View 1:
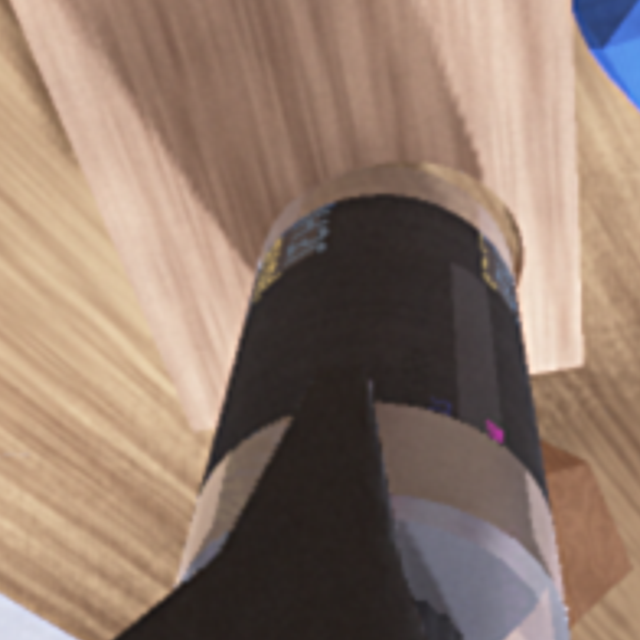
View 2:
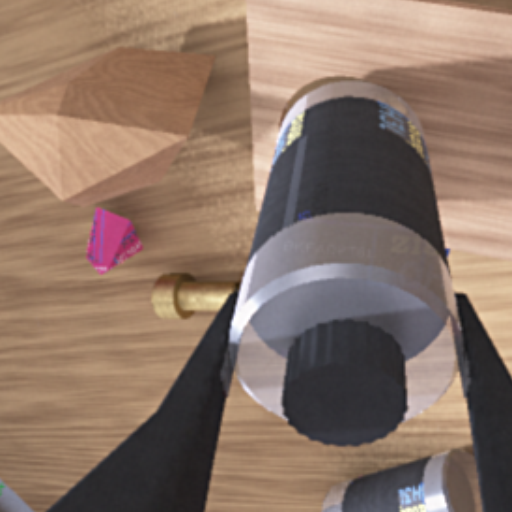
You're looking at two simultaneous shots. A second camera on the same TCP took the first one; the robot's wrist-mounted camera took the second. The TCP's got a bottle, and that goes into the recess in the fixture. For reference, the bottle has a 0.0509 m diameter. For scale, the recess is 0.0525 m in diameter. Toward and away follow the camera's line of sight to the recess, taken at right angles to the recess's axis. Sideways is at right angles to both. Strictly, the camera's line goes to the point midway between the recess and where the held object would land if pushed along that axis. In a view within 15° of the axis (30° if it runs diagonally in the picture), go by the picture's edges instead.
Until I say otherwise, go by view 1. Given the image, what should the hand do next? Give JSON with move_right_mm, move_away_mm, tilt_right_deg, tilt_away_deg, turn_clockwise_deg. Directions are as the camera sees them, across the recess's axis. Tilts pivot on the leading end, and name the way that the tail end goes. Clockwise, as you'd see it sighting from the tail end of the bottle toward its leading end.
{"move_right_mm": 2.8, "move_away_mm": 2.6, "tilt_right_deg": 5, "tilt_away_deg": 13, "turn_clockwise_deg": 0}
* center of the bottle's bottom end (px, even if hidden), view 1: (386, 283)
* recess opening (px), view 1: (398, 270)
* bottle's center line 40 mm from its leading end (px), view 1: (381, 392)
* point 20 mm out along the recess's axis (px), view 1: (407, 336)
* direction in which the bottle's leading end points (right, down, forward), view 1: [0.00, -0.57, 0.82]
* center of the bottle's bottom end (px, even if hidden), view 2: (352, 149)
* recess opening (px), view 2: (348, 145)
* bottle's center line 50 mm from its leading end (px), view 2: (349, 229)
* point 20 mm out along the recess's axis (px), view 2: (333, 174)
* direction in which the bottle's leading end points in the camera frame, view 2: [0.00, -0.57, 0.82]
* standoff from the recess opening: 6.6 mm
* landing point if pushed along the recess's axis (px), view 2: (356, 139)
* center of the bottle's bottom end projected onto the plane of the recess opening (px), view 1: (383, 262)

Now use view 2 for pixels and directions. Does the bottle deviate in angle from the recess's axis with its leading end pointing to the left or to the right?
left

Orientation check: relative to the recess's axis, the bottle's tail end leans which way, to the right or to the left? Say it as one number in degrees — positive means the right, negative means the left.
11

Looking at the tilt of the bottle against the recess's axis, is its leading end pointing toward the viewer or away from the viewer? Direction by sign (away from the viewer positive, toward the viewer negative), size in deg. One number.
8

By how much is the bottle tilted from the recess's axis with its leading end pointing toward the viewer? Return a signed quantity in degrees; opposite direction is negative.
-8
